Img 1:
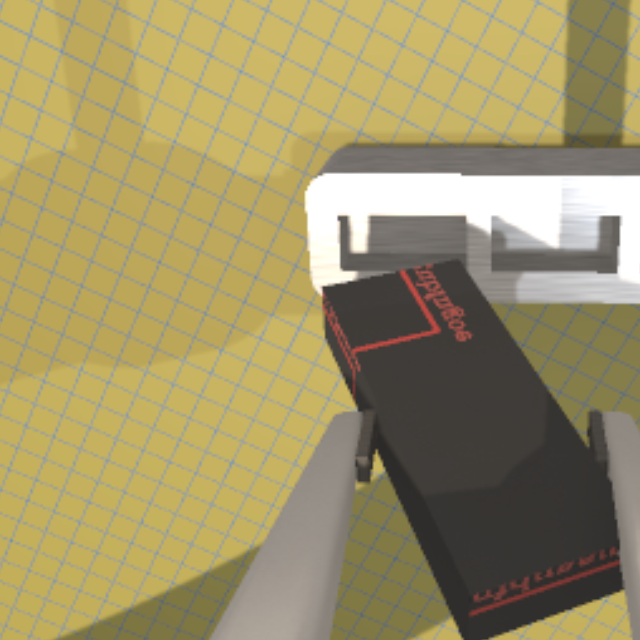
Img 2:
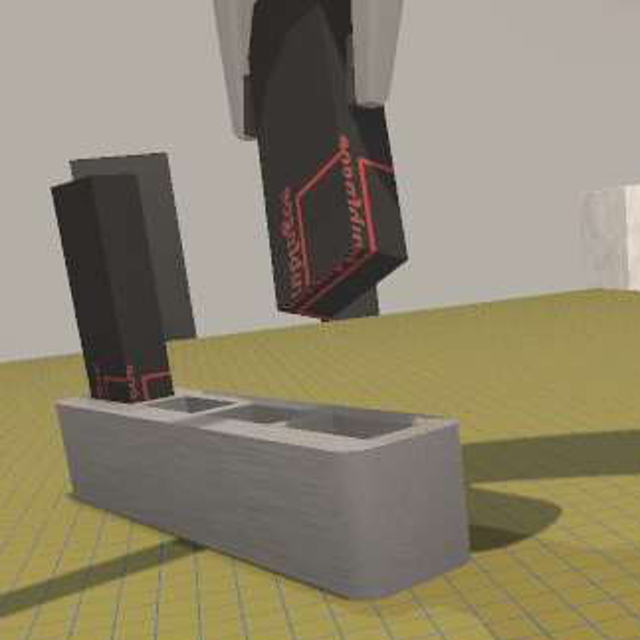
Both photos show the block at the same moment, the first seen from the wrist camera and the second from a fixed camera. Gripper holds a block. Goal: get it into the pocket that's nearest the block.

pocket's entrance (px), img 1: (403, 243)
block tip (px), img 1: (392, 297)
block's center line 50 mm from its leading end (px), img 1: (480, 454)
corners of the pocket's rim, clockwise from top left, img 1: (337, 214), (467, 215), (467, 271), (340, 270)
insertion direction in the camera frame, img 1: [0.00, -0.37, 0.93]
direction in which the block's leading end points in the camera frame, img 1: [-0.40, -0.59, 0.70]
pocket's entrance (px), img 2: (348, 425)
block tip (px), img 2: (340, 286)
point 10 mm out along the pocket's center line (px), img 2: (342, 382)
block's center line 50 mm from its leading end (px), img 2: (314, 95)
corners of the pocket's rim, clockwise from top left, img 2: (281, 426), (332, 414), (419, 424), (366, 439)
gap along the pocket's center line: 0.0312 m
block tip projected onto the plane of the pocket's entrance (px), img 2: (357, 423)
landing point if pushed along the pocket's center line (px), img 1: (403, 253)
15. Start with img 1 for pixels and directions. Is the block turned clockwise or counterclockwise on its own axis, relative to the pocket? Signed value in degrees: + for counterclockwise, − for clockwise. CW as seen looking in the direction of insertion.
0
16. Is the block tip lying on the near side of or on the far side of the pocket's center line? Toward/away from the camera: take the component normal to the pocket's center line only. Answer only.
far side
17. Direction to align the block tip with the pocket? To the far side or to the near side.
near side
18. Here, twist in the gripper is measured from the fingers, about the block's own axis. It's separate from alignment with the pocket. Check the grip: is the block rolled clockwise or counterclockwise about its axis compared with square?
clockwise
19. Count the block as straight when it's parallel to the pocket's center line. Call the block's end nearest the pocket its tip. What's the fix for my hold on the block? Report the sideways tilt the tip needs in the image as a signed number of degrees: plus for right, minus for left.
28°
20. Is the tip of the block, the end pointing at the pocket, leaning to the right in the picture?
No
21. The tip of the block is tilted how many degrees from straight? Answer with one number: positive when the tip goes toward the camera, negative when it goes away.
+11°
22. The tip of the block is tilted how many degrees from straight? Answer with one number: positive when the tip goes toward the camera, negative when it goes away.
+11°
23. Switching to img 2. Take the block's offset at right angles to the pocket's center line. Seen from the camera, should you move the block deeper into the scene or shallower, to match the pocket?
Shallower
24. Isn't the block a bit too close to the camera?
No
